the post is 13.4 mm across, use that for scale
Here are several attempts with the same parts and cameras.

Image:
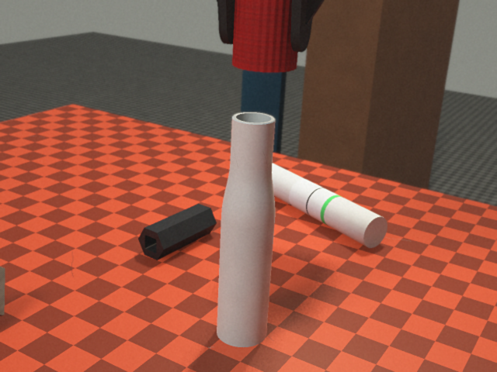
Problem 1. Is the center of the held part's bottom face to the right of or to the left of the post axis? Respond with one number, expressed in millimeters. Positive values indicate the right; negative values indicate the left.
2
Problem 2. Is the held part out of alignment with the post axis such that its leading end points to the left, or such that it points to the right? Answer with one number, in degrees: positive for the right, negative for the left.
0
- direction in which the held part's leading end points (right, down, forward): [-0.05, 0.93, 0.37]

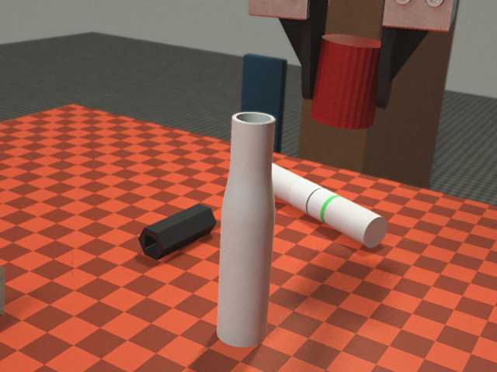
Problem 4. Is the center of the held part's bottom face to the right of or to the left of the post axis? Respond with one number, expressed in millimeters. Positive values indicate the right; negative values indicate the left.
27
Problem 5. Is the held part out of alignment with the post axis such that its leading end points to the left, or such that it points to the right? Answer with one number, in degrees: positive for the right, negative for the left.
-3
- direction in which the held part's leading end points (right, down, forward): [-0.10, 0.92, 0.39]

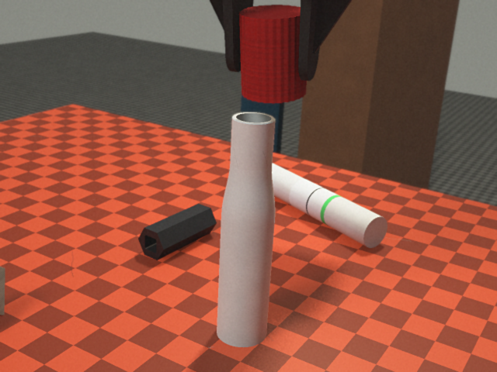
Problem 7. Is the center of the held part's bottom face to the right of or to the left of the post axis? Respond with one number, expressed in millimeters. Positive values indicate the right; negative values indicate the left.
6
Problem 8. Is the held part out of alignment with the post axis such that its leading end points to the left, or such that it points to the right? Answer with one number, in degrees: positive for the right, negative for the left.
4
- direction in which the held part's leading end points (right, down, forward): [0.03, 0.89, 0.45]

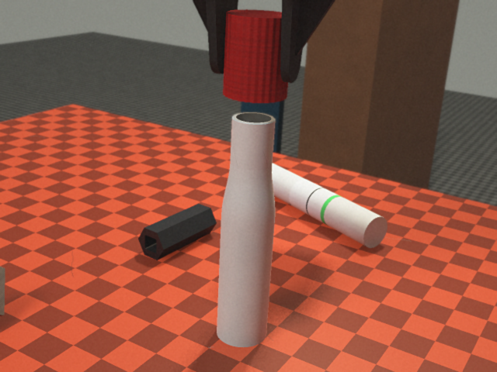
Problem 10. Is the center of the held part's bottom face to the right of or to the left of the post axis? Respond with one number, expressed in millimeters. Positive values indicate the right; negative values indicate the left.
0
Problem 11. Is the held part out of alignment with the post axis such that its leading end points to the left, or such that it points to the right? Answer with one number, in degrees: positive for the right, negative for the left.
0
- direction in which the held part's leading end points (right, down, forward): [-0.05, 0.93, 0.37]

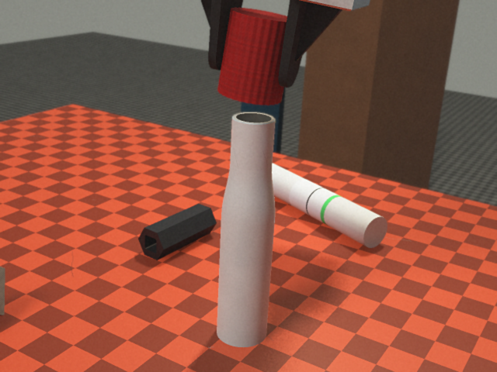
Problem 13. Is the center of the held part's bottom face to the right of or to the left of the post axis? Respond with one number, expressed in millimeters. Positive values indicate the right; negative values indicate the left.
-2
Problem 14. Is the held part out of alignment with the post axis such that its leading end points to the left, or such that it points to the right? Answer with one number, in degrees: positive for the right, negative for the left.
-7
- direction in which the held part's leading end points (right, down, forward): [-0.17, 0.91, 0.37]

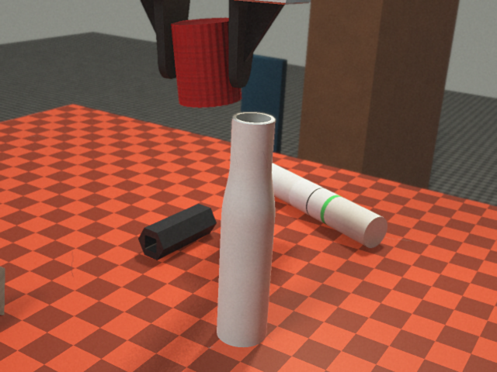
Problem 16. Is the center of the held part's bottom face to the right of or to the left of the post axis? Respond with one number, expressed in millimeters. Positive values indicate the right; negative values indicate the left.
-14
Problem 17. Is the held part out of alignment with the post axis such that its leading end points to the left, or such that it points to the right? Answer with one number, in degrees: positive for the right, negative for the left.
7
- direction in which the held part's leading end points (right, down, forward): [0.07, 0.94, 0.33]

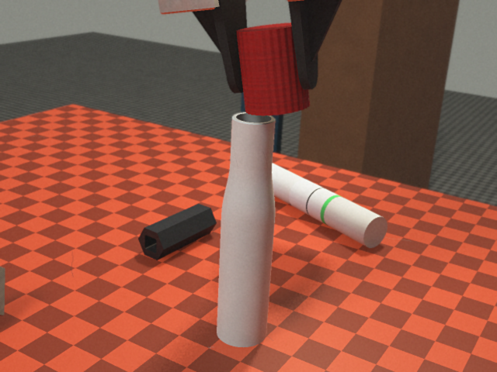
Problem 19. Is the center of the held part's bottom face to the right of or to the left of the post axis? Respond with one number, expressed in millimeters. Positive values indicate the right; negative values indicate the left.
7
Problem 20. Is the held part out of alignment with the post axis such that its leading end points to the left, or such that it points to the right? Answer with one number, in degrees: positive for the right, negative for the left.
10
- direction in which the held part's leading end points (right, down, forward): [0.11, 0.94, 0.31]

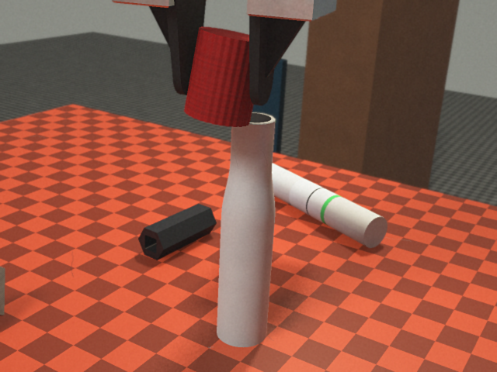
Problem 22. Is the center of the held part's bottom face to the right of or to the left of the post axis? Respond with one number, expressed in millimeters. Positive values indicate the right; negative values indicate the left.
-11
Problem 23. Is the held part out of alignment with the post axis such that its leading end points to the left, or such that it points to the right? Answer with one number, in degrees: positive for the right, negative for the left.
-9
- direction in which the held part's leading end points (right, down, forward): [-0.20, 0.92, 0.32]
